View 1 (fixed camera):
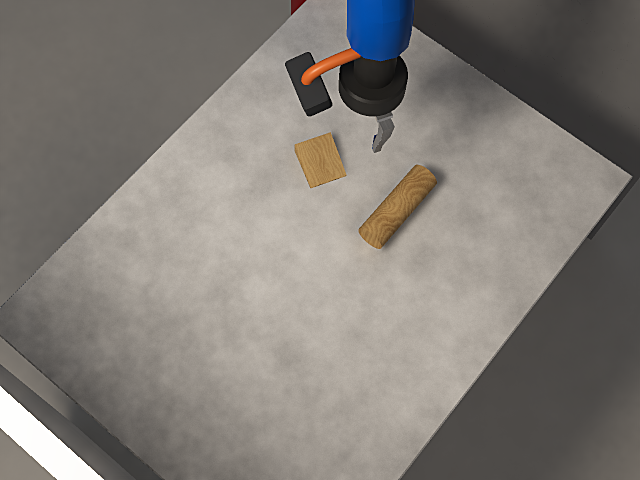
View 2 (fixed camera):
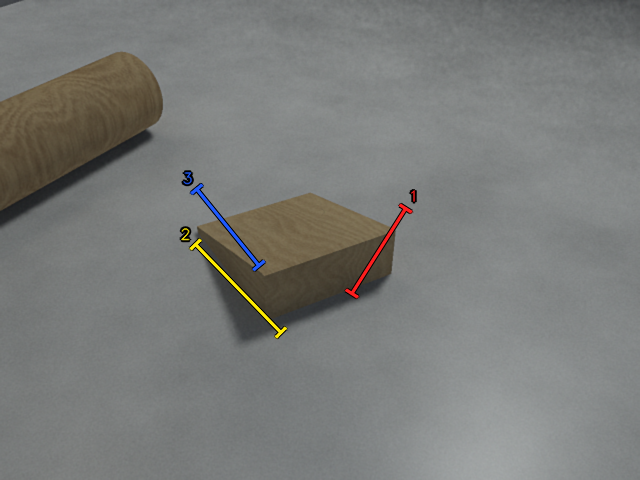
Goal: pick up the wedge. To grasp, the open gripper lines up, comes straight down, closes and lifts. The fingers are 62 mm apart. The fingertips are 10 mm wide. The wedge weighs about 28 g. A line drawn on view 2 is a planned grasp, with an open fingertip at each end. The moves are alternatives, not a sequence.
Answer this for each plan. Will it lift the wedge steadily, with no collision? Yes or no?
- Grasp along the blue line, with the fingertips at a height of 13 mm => No
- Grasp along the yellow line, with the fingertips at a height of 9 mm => No
